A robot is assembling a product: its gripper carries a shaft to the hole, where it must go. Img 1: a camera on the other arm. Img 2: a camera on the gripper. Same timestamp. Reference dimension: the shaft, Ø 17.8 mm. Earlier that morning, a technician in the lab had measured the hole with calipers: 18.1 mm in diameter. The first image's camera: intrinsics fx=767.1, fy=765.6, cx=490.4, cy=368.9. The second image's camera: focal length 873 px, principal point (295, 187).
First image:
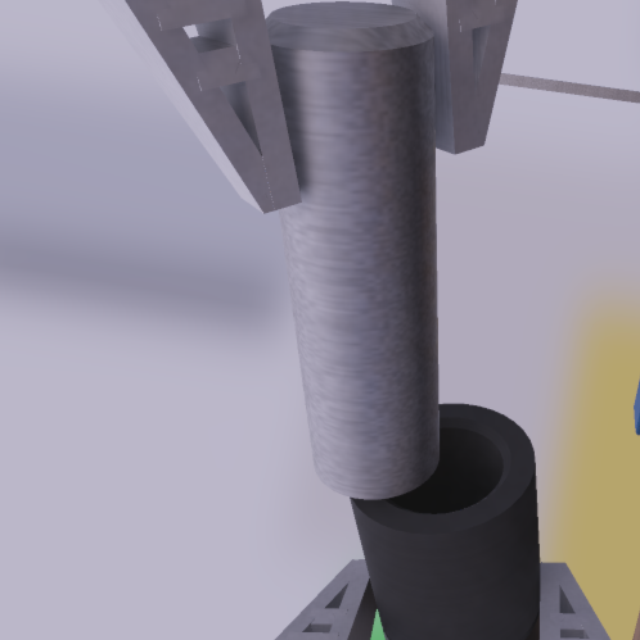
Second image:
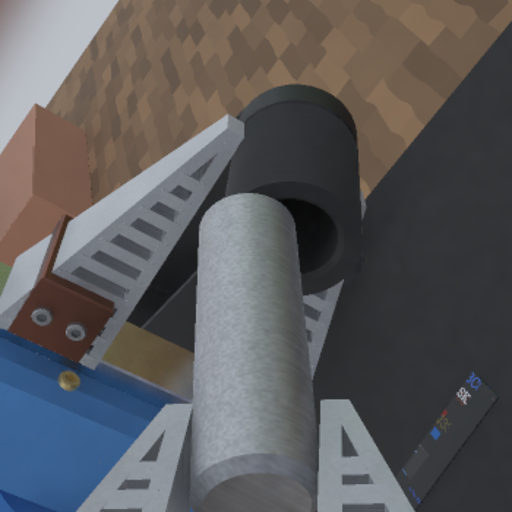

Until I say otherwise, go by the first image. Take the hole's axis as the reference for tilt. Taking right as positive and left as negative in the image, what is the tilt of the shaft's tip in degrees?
-6°
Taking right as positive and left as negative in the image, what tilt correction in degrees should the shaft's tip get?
6°
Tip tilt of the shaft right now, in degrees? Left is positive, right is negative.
+6°
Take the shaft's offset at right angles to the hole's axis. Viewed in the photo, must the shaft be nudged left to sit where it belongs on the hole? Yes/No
No
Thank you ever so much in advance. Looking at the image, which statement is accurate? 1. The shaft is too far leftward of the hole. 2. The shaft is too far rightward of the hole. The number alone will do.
1
